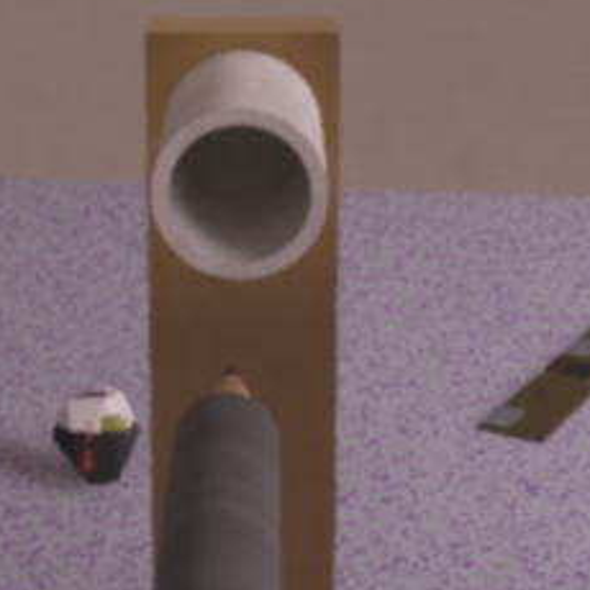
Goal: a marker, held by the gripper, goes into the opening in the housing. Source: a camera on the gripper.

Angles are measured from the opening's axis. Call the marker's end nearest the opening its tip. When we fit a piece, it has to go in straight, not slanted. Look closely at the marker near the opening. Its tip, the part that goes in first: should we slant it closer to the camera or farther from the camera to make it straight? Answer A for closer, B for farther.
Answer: A
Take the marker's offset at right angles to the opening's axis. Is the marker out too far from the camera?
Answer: Yes
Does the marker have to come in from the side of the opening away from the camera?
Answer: Yes
